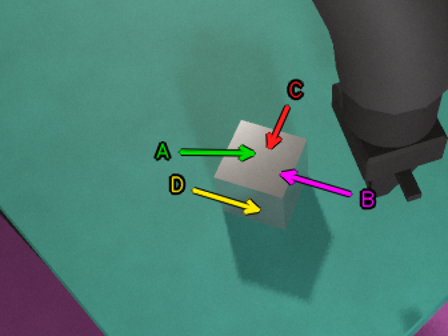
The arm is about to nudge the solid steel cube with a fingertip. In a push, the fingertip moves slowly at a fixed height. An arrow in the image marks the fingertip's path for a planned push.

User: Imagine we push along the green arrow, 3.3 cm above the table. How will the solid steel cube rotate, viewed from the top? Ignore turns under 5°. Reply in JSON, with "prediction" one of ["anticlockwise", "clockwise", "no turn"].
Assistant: {"prediction": "clockwise"}
